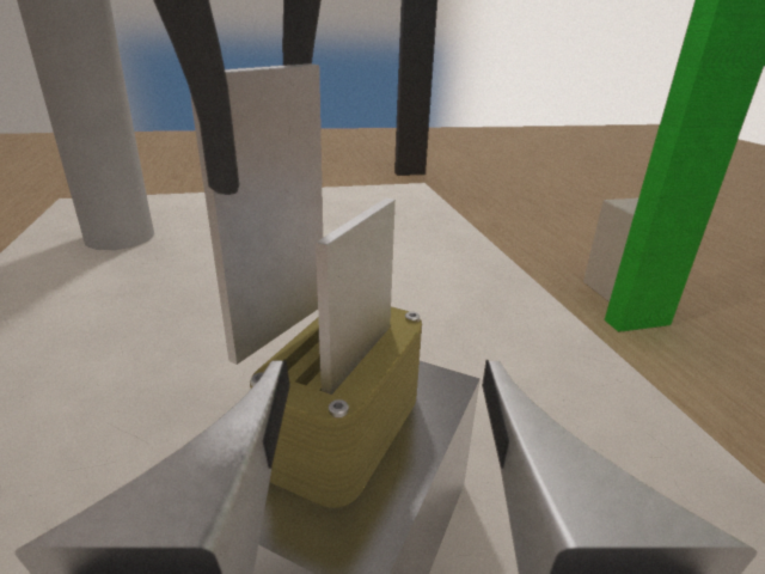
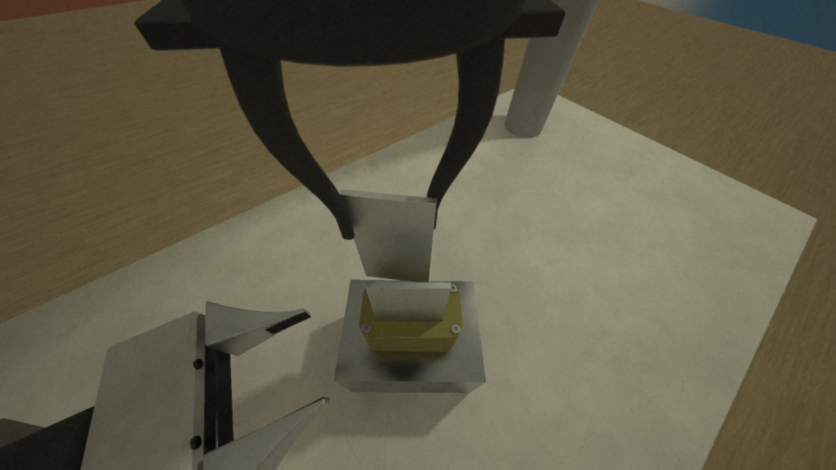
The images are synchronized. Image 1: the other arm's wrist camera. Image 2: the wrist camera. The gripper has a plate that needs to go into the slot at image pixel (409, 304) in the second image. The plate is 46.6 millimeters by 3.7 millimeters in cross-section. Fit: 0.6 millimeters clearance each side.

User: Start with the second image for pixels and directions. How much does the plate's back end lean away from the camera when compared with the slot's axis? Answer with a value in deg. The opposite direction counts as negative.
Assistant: -1
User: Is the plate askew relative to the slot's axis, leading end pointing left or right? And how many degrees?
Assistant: Right, 1 degree
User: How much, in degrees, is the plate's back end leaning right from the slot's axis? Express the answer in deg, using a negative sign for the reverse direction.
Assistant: -1
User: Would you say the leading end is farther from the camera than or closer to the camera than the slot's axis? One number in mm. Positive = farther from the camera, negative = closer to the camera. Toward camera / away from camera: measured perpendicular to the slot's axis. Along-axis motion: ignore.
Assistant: 18
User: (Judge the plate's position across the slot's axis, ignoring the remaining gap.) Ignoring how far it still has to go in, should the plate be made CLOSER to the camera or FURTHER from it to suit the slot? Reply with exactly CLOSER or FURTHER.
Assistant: CLOSER
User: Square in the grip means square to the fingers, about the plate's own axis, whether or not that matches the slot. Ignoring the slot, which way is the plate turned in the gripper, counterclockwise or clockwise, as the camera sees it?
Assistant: It's turned clockwise in the gripper.
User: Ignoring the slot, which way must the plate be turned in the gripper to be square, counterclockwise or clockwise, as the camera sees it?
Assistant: It must be turned counterclockwise in the gripper.
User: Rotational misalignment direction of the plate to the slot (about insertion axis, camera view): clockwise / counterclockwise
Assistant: clockwise
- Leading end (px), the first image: (281, 330)
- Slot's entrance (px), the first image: (335, 347)
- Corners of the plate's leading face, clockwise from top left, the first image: (228, 361), (317, 302), (324, 305), (236, 365)
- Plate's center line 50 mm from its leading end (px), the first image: (271, 199)
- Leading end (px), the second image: (397, 277)
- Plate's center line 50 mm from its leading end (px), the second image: (393, 240)
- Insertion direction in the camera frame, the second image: [-0.02, 0.58, 0.81]
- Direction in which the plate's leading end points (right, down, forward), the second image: [-0.01, 0.57, 0.82]
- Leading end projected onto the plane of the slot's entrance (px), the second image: (397, 282)
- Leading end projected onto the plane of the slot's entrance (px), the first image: (282, 347)
